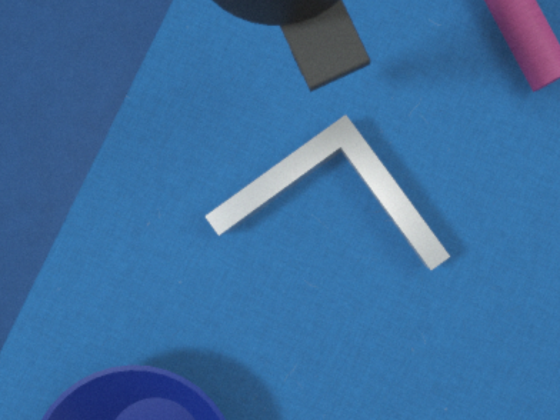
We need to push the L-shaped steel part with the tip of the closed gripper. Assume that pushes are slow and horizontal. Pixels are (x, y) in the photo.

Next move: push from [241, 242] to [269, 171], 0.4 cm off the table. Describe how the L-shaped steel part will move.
It slides, and turns clockwise by about 20° (seen from above).
